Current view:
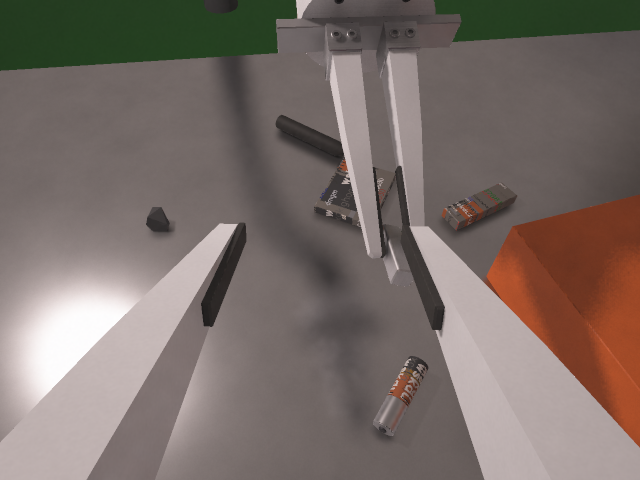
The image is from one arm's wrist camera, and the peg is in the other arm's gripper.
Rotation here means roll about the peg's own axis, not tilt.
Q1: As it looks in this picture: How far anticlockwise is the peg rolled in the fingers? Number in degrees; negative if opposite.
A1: -17.0
